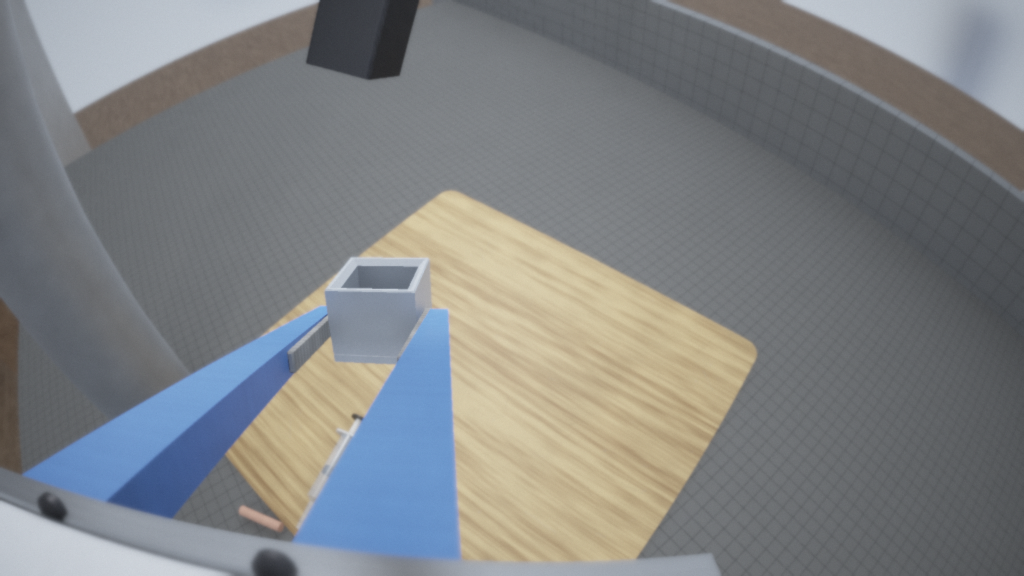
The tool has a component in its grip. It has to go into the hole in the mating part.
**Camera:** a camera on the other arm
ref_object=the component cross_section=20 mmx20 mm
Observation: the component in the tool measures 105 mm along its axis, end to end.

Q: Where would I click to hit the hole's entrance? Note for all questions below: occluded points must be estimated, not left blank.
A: [379, 272]
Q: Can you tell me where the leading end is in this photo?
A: [353, 69]
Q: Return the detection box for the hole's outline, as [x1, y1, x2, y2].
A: [337, 260, 418, 286]
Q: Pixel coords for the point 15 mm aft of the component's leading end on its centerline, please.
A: [366, 15]
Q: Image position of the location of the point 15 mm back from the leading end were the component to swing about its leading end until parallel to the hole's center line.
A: [353, 14]
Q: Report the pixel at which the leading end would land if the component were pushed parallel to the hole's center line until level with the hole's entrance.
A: [366, 276]
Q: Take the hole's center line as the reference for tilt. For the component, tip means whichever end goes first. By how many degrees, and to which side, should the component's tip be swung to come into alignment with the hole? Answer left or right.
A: 14 degrees, right
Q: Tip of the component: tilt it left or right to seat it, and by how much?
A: Right by 14°
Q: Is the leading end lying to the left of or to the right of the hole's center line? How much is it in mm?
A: Left, 4.0 mm
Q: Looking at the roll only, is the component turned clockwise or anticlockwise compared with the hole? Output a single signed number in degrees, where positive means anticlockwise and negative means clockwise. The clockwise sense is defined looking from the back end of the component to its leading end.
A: -12
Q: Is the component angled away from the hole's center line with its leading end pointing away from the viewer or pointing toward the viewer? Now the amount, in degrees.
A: Away, 9°
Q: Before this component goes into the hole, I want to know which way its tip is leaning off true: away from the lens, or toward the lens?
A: Away from the lens
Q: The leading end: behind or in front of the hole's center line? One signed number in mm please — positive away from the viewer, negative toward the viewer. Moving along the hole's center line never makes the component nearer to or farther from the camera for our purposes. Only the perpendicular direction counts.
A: -1.8
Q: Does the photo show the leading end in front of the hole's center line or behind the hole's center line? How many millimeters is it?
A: In front, 1.8 mm
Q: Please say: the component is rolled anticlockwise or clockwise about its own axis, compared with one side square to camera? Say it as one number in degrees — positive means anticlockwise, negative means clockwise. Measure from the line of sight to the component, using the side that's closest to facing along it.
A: -28
